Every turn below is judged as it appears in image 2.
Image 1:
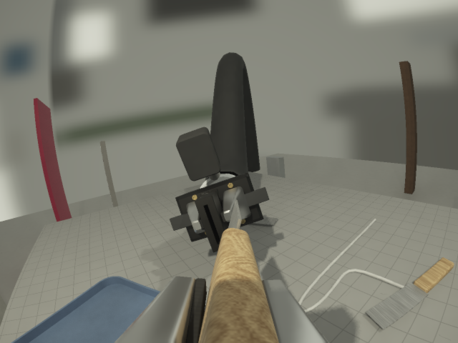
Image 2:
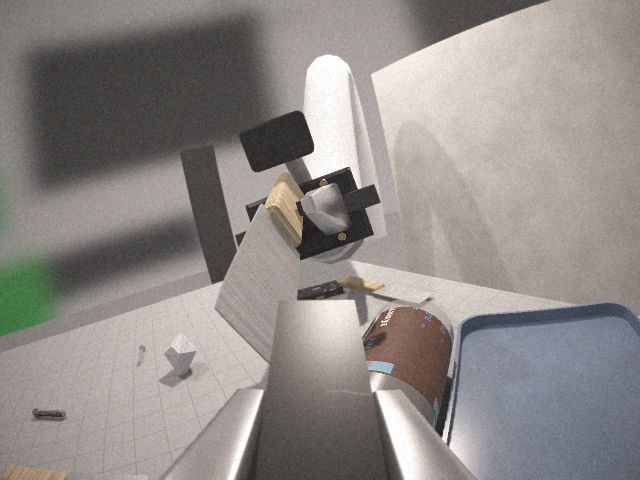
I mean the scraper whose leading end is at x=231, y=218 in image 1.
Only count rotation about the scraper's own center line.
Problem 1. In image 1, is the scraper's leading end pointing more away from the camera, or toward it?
away

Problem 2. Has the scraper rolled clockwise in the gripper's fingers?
no
